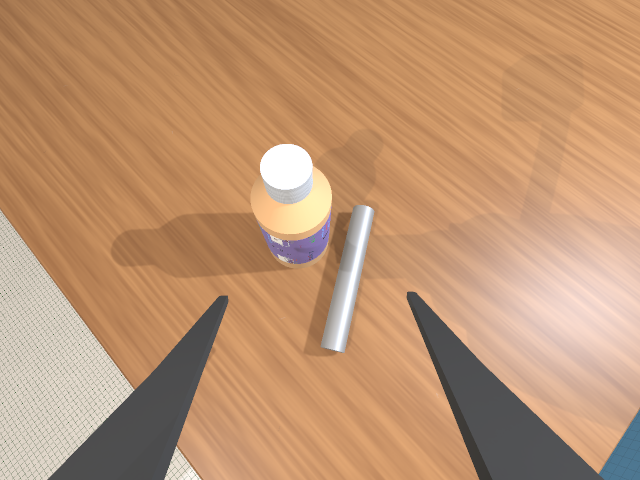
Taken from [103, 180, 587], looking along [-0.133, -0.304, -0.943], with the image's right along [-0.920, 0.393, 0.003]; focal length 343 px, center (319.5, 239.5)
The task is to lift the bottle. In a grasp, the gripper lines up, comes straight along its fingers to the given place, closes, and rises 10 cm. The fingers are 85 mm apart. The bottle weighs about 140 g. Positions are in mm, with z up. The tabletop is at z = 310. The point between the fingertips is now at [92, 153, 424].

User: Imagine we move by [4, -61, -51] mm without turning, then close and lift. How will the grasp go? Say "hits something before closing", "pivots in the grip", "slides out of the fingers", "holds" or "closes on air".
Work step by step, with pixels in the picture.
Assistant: Open fingertips: [213, 230] and [340, 227]
Their height above the table: 63 mm
Way in: clear.
The fingers overlap it by 17 mm from their tips.
They meet a corner or a slope.
That's too steep for friction to hold.
Answer: slides out of the fingers

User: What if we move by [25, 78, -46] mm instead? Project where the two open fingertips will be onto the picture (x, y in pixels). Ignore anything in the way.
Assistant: [250, 470] and [412, 466]

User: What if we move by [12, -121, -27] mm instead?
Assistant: [163, 141] and [293, 139]

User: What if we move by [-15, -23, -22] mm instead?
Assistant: [250, 256] and [401, 253]

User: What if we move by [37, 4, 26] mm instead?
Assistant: [123, 334] and [343, 329]
